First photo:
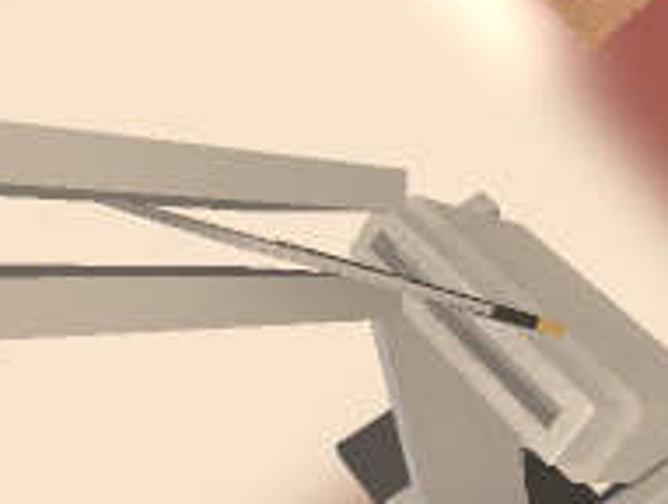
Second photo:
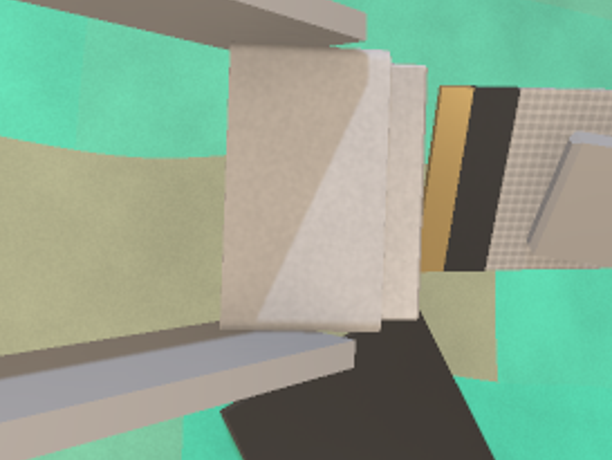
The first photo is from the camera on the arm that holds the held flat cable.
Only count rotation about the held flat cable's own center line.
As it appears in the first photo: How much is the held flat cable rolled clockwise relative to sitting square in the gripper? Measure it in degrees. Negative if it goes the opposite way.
10
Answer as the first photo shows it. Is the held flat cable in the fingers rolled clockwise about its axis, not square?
yes
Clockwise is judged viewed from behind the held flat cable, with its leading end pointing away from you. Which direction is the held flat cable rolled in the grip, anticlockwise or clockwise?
clockwise
